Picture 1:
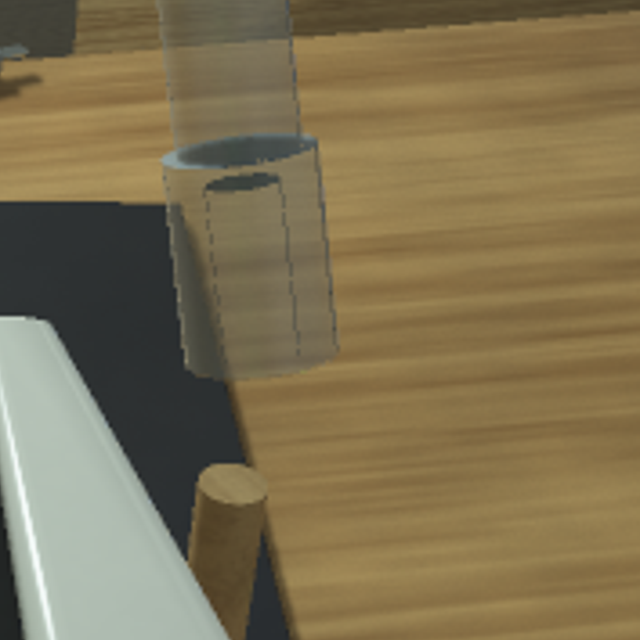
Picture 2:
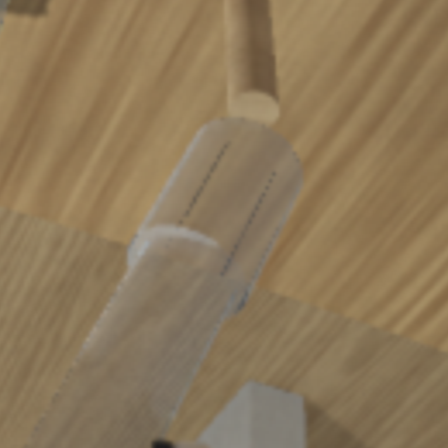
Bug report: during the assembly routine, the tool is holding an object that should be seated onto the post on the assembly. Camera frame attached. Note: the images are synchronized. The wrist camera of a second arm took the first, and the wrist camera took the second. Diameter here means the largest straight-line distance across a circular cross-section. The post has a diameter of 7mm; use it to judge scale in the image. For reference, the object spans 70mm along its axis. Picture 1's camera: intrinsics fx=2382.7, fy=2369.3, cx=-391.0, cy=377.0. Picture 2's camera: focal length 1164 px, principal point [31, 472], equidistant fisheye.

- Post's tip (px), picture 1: [233, 483]
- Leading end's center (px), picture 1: [261, 358]
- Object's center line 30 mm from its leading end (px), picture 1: [229, 63]
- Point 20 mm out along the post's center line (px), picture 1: [257, 320]
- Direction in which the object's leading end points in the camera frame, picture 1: [0.17, 0.95, 0.26]
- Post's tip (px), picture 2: [253, 111]
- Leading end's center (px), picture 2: [247, 163]
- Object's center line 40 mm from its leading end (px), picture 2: [121, 393]
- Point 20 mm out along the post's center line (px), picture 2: [259, 215]
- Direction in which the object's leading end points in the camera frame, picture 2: [0.44, -0.76, 0.47]
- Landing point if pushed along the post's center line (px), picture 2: [244, 94]
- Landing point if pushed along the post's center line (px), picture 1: [245, 467]
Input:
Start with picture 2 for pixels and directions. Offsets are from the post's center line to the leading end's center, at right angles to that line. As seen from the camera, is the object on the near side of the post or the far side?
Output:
near
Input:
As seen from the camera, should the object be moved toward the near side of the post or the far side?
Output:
far
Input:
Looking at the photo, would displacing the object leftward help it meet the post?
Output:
No
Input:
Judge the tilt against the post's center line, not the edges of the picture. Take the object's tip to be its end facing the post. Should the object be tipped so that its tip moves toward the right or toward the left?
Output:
Its tip should move toward the left.
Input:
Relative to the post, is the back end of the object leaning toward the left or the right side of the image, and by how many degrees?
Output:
Toward the left side, 21 degrees
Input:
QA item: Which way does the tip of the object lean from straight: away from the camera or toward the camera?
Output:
The tip leans 4° away from the camera.
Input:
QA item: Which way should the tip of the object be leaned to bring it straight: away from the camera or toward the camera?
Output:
The tip should be leaned 4° toward the camera.
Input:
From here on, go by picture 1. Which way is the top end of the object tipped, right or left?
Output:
It's tipped left.
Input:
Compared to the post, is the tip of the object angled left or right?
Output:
Right.
